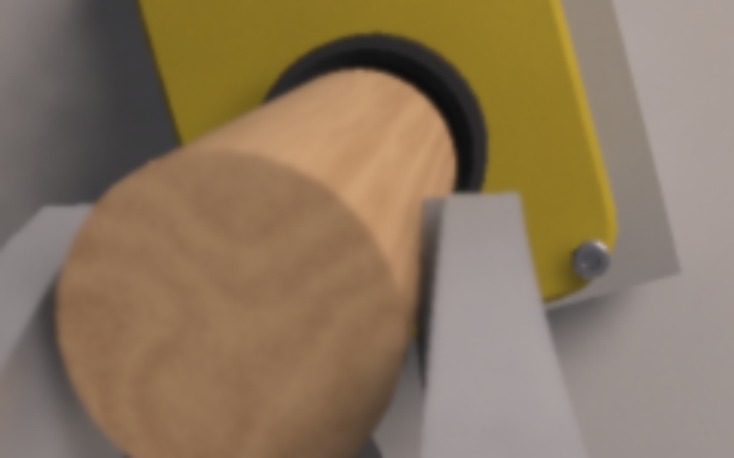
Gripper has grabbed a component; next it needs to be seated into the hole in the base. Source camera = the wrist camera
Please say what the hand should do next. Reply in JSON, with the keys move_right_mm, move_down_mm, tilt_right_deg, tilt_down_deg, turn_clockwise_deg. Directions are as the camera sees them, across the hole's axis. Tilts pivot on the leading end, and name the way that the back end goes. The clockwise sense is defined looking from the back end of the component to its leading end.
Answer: {"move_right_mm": 0.0, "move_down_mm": -0.1, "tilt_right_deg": 0, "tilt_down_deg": 0, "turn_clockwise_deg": 0}
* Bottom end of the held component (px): (357, 168)
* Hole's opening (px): (368, 154)
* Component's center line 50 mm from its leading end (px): (283, 257)
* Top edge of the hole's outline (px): (366, 62)
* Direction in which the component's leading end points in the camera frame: [-0.01, -0.24, 0.97]
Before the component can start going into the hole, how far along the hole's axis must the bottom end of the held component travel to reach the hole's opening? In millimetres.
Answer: Unclear from nearly end-on: about 9 to 26 mm. A side view would settle it.
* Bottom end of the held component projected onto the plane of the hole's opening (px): (368, 155)
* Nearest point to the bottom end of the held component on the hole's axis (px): (357, 167)
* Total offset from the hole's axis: 0 mm
